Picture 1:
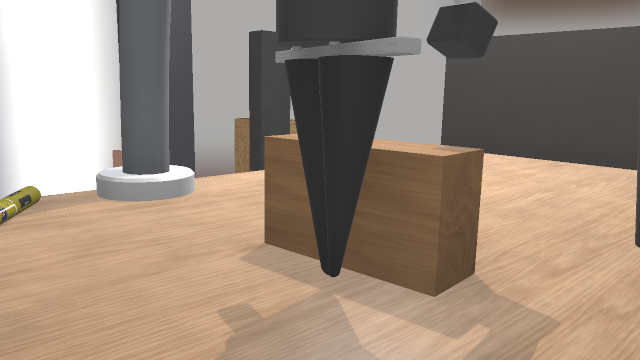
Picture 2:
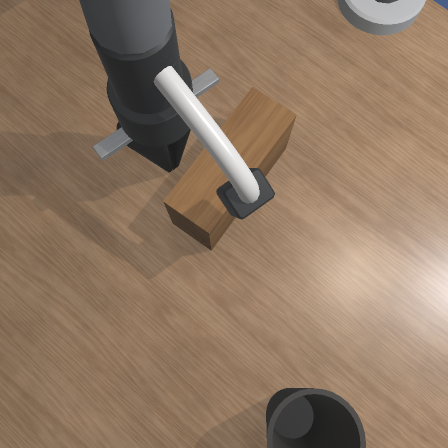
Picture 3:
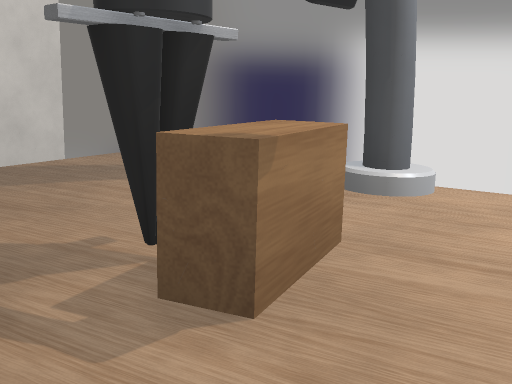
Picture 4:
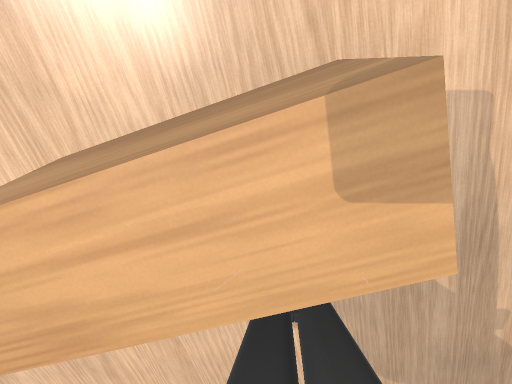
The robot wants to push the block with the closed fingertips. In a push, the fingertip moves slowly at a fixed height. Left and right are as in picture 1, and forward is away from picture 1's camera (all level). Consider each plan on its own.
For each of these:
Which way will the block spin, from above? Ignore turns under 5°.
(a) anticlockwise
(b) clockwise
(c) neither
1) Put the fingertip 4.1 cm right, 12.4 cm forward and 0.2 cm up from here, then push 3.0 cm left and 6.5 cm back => a
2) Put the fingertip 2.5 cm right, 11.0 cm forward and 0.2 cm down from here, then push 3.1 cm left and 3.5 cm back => a
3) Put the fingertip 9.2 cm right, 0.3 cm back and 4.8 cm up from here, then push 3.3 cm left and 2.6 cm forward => c
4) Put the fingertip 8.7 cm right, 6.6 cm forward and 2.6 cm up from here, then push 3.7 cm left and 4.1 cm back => b
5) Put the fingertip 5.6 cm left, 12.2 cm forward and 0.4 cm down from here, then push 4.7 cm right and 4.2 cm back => c
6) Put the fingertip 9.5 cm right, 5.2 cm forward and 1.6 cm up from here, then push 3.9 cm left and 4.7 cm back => b
